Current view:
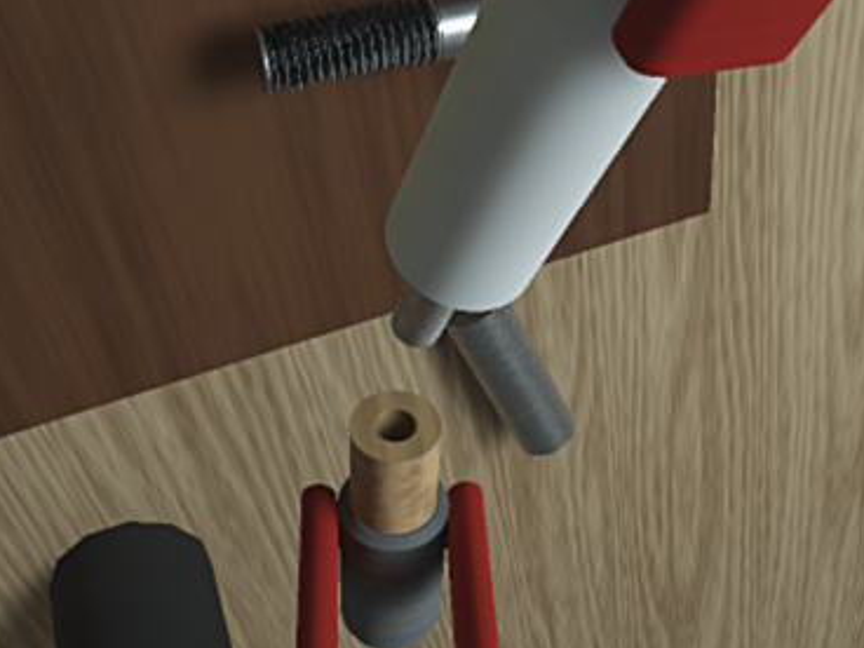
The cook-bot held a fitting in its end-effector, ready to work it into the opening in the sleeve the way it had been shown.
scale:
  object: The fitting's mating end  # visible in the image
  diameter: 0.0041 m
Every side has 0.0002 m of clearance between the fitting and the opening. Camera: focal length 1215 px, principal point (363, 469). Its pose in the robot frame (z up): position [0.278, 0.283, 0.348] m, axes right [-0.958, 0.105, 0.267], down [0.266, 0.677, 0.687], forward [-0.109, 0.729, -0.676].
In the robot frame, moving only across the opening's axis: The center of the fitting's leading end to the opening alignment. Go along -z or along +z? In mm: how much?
-z, 9.8 mm
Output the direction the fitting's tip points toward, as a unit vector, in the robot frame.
[0.25, 0.89, -0.38]
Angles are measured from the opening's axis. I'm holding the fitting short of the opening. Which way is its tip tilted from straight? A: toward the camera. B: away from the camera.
B
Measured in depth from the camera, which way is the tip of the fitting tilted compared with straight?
Away from the camera
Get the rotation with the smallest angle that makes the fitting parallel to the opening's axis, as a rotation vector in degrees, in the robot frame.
[15, 0, 11]
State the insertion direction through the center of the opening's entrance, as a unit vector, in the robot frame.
[0.07, 0.99, -0.13]
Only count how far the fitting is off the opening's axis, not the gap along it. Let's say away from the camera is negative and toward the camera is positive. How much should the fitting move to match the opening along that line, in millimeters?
-9.9 mm
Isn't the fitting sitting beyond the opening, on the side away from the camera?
No
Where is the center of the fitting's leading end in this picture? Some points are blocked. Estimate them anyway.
(414, 327)
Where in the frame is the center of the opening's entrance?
(395, 425)
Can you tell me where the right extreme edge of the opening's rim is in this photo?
(417, 426)
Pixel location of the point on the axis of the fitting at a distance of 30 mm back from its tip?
(557, 68)
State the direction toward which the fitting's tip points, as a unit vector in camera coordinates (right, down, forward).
[-0.24, 0.41, 0.88]
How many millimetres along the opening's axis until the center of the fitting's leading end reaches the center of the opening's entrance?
24.9 mm
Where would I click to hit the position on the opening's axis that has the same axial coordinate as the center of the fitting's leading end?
(400, 242)
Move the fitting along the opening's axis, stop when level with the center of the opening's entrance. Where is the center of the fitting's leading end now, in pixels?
(406, 505)
